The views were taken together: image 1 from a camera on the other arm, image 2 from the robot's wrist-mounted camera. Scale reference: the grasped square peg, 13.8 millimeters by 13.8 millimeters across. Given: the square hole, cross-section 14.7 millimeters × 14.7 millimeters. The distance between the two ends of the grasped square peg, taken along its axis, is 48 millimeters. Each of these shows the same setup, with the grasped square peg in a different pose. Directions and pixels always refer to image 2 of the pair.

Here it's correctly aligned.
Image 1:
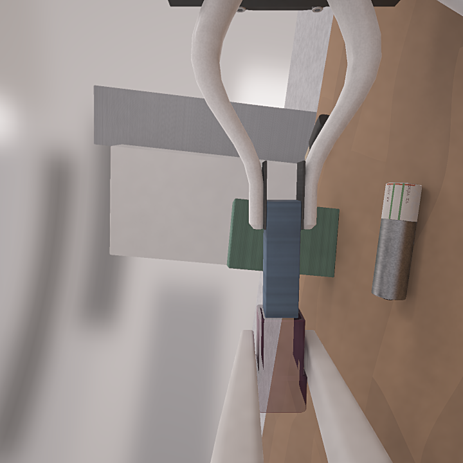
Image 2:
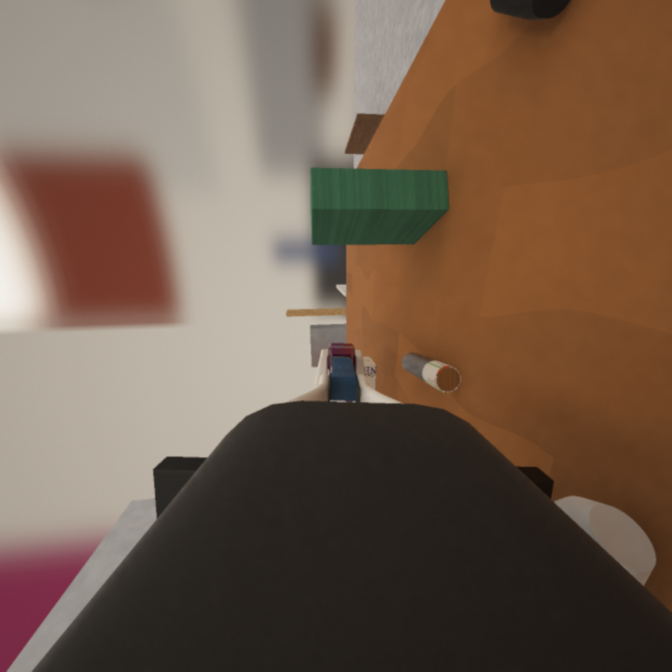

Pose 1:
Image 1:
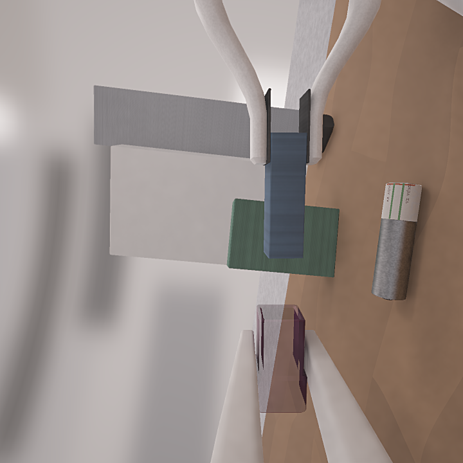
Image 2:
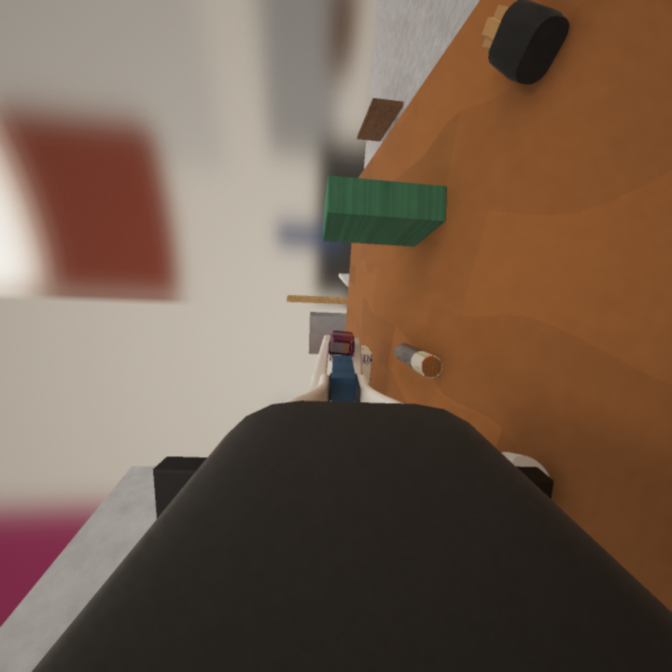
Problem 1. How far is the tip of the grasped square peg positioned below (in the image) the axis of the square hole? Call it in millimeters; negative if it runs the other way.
3

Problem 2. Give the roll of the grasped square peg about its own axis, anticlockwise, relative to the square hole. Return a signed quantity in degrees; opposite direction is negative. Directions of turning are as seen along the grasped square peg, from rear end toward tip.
4.1

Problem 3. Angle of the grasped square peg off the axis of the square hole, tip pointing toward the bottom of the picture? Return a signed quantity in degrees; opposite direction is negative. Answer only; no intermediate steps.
-0.4

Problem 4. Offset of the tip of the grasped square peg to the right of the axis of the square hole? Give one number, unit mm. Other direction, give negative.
0

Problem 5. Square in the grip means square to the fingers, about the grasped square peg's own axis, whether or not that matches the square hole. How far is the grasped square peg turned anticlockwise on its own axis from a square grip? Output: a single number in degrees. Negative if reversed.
0.0
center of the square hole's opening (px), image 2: (341, 351)

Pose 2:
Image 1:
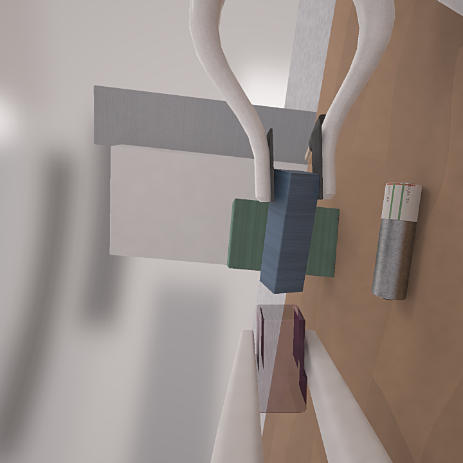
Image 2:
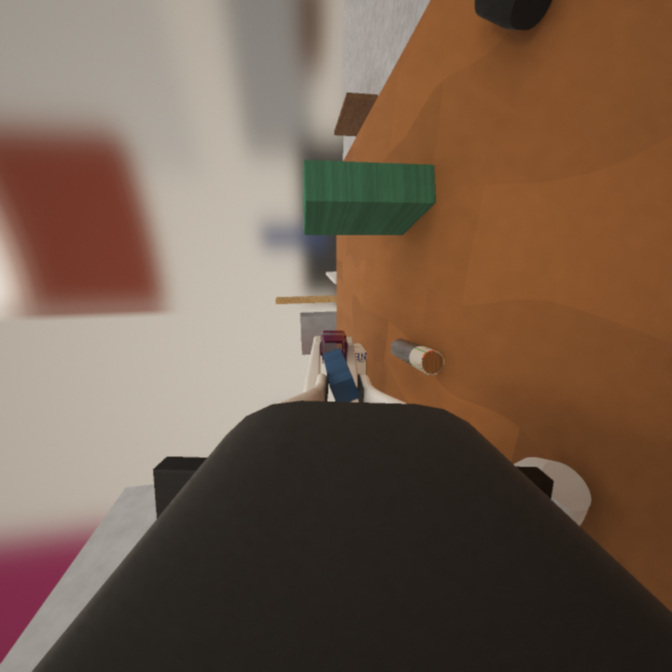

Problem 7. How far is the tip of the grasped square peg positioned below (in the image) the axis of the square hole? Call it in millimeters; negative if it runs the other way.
2

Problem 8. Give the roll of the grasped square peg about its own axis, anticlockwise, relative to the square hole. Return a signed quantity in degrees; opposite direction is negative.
21.8

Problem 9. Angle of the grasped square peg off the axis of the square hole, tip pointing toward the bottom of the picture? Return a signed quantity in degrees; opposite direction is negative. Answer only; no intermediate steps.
-6.7

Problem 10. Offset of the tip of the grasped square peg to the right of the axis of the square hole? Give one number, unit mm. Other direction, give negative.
0

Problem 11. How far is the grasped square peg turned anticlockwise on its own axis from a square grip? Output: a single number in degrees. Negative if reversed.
21.1
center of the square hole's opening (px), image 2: (334, 352)
